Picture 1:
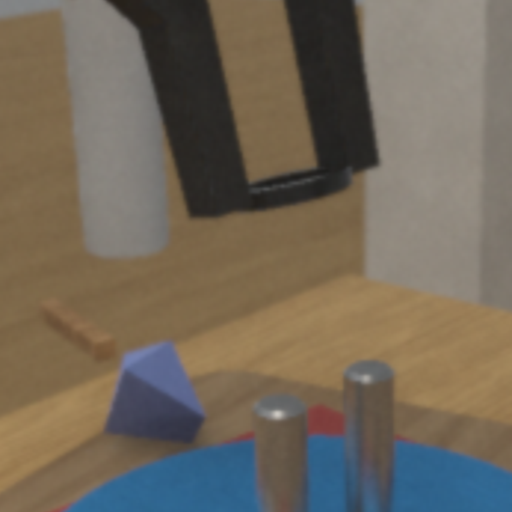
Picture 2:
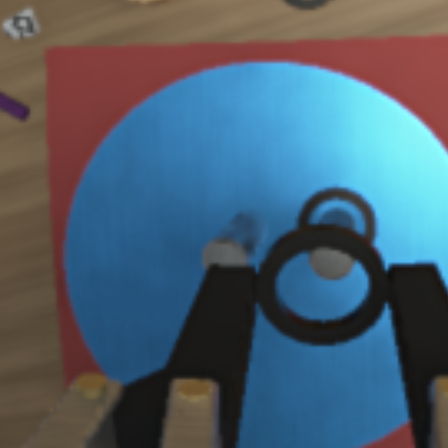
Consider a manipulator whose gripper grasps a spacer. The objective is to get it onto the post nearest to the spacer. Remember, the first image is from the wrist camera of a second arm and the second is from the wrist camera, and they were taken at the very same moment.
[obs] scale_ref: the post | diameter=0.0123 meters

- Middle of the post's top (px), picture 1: [279, 402]
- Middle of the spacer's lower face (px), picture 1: [291, 197]
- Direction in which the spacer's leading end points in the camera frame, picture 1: [0.21, 0.94, 0.26]
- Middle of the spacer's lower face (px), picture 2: [322, 281]
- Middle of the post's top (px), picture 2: [331, 259]
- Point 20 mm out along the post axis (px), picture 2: [329, 276]
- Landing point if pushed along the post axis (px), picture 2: [330, 238]
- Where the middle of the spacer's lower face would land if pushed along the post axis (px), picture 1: [297, 409]
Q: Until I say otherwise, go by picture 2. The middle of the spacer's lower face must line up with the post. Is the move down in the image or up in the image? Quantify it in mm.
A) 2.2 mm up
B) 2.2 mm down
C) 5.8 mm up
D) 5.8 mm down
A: D
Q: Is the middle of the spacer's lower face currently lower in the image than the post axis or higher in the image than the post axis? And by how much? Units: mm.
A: Higher, 5.8 mm
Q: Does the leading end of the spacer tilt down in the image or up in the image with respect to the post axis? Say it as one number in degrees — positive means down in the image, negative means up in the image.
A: -13
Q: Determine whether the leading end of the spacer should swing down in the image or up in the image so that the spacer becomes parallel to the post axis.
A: Down
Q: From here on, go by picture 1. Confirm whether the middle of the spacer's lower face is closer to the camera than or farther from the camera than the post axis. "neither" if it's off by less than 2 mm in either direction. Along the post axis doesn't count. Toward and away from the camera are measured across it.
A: Closer
